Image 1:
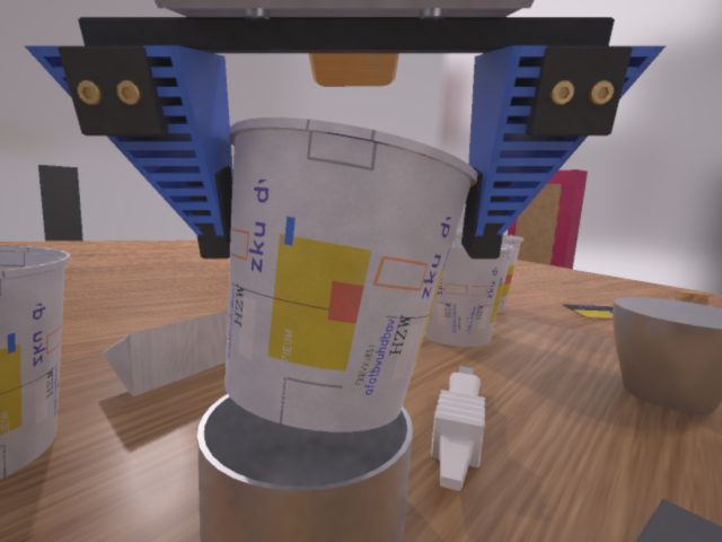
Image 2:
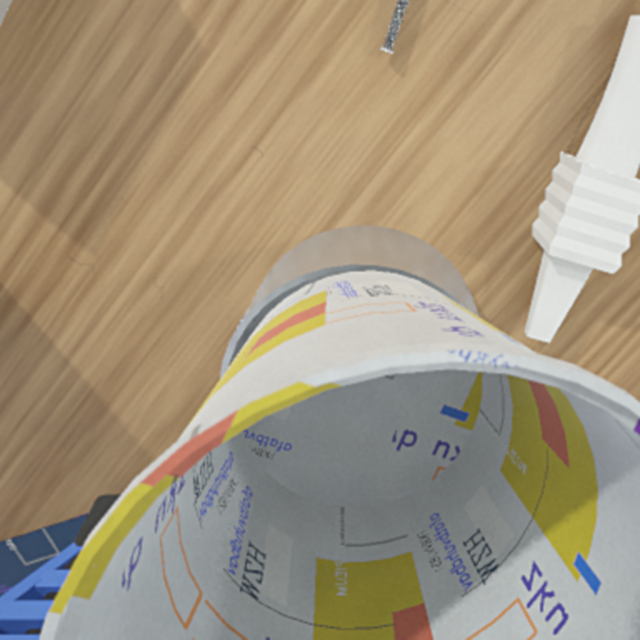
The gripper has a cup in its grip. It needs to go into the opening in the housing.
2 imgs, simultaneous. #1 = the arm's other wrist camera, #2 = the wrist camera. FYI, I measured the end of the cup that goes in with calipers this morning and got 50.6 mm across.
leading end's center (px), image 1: (315, 390)
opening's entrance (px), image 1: (308, 418)
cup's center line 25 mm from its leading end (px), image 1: (330, 306)
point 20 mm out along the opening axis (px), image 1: (311, 351)
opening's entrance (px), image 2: (360, 394)
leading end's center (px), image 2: (364, 393)
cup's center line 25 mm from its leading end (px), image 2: (378, 459)
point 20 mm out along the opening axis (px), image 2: (356, 453)
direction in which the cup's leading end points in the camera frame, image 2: [-0.19, -0.17, 0.97]
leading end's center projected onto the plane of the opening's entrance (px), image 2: (366, 377)
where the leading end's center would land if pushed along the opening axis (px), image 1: (314, 410)
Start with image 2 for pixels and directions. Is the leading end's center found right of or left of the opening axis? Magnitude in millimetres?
0.8 mm right
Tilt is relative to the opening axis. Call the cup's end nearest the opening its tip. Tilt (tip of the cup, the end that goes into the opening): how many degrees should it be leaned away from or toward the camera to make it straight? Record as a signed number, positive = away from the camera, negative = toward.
-7.0°
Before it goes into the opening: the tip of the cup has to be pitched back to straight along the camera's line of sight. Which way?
Toward the lens
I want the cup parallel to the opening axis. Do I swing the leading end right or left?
right
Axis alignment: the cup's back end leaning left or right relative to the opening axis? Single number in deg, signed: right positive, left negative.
6.5
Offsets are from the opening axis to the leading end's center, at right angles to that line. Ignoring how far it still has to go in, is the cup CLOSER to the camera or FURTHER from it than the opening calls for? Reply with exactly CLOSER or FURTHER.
CLOSER
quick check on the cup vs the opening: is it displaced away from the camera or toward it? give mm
toward the camera, 4.2 mm
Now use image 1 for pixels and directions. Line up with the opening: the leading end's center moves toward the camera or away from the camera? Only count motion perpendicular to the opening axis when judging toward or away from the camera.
toward
